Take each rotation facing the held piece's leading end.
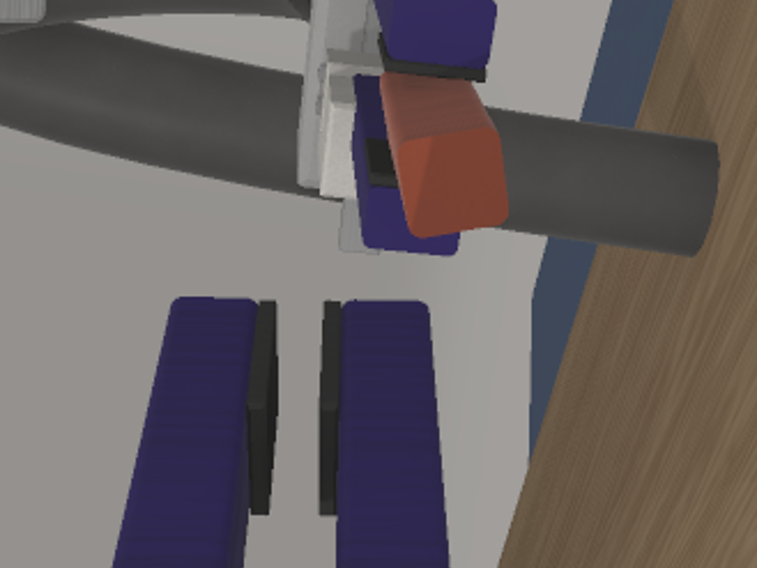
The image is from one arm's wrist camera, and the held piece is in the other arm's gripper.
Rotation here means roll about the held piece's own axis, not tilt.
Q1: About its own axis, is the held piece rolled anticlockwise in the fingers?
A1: Yes
